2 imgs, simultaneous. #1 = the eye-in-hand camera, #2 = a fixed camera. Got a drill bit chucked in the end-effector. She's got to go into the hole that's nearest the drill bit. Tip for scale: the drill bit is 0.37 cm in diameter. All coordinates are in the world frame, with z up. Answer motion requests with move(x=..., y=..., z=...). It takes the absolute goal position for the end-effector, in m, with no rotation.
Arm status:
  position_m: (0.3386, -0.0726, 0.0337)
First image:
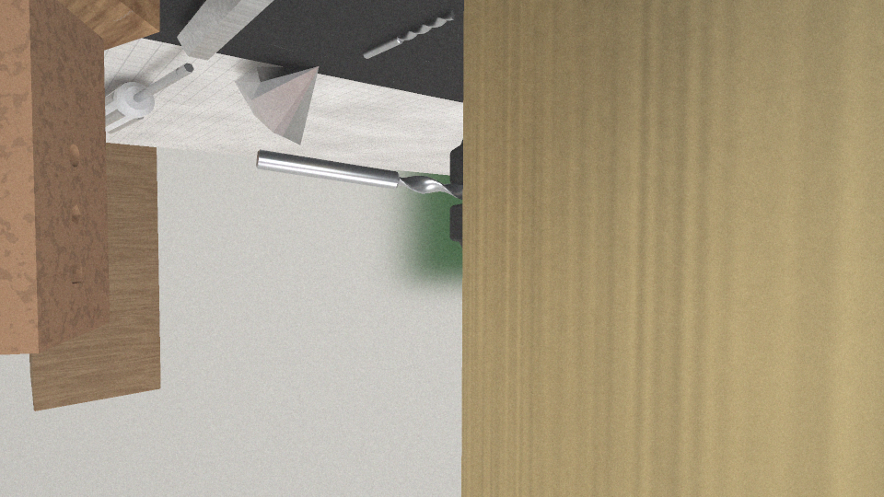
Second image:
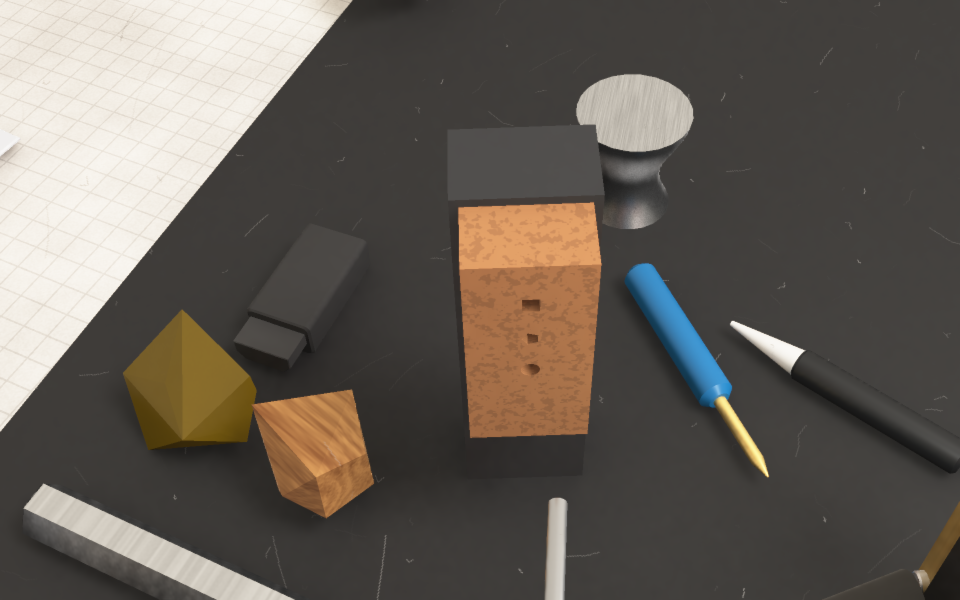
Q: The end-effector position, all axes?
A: (0.3386, -0.0726, 0.0337)

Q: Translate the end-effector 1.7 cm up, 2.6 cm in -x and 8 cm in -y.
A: move(x=0.3126, y=-0.1526, z=0.0507)
